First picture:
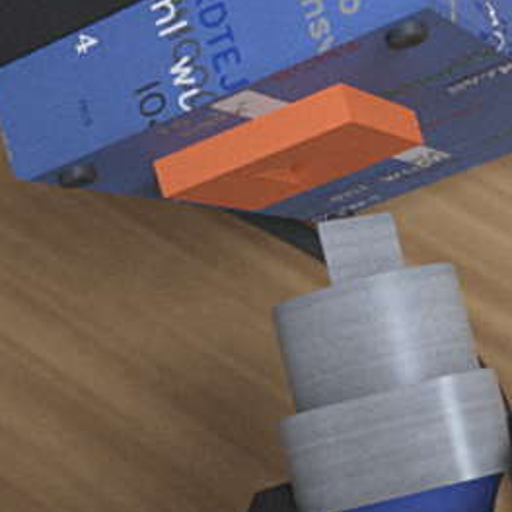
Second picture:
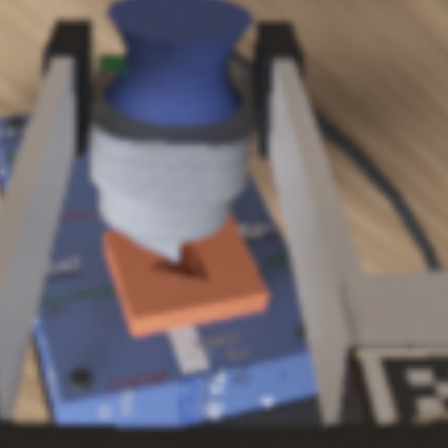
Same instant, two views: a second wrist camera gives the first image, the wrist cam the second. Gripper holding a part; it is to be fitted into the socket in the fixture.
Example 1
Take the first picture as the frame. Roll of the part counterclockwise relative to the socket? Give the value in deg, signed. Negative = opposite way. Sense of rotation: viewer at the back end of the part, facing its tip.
-16
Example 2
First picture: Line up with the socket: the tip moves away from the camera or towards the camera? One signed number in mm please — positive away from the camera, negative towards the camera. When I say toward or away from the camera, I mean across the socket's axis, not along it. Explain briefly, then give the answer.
The first picture: tip at [346, 223], socket at [299, 169]
The second picture: tip at [162, 242], socket at [183, 262]
Let g be the gap along the axis, d the offset away from the first picture's camera, and s the offset to the right in the first picture
s ≈ 4.1 mm
In the first picture it looks 8.7 mm out along the axis: 0.97 g + 0.22 d = 8.7
In the second picture it looks 4.1 mm out along the axis: 0.7 g + 0.71 d + 0.06 s = 4.1
Solving: g = 10.0 mm, d = -4.4 mm
Final answer: 4.4
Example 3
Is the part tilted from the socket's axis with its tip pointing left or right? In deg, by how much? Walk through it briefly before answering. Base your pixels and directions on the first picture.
Tip at [346, 223]
30 mm back along its center line: [398, 435]
If it were straight, that would be at [409, 432]
The difference has a component of 11.6 px left
At about 7.35 px/mm, that's 11.6 / 7.35 = 1.6 mm
Its back end leans asin(1.6 / 30) = 3° that way, so its tip points right
Final answer: Right, 3 deg
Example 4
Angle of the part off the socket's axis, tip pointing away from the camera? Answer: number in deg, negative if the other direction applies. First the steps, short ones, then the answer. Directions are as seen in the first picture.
If it were straight, the part would be seen about 80° from end-on
It's seen about 79° from end-on
Its back end leans 80 - 79 = 1° towards the camera, so its tip points away from the camera
Final answer: 1
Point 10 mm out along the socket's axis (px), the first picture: [319, 237]
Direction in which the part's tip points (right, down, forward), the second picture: [-0.06, 0.84, 0.54]
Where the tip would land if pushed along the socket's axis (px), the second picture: [162, 275]
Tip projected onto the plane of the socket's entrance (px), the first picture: [325, 154]
